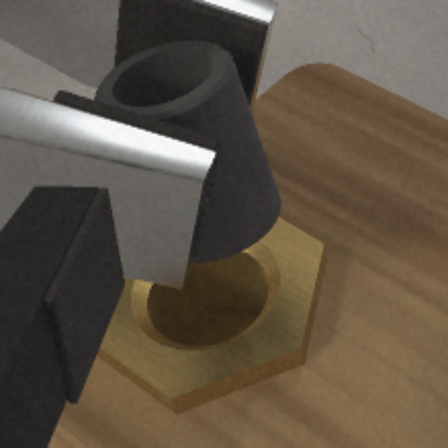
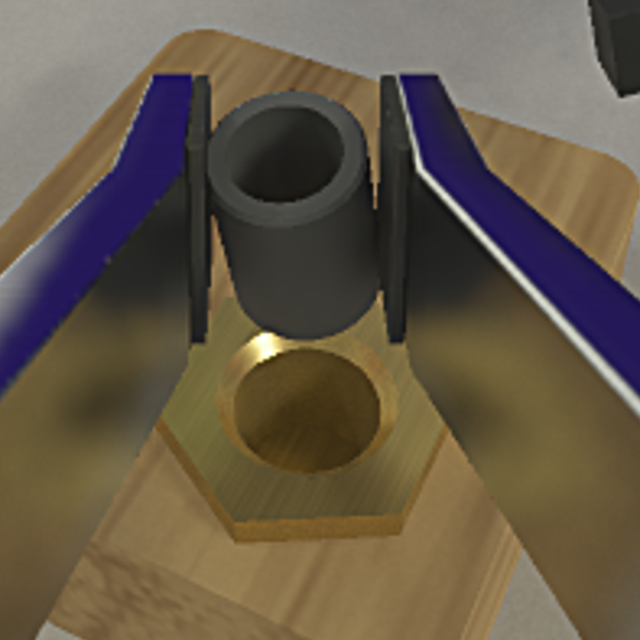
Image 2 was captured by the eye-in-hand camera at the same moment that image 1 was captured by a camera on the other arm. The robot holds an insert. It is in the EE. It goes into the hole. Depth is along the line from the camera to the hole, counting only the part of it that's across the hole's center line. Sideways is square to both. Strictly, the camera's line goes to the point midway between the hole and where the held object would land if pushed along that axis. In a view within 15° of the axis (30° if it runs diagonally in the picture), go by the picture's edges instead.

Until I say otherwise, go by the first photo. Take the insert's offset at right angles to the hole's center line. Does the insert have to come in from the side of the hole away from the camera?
No

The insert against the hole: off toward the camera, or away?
toward the camera

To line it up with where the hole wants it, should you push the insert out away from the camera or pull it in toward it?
Push out

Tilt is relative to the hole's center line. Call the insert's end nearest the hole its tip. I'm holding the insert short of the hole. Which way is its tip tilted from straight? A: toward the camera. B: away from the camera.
A

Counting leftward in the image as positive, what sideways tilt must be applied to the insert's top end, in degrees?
-5.1°

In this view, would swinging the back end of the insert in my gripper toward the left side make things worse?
Yes

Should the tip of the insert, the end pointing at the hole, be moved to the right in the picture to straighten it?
No

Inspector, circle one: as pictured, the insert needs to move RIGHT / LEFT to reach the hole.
Left
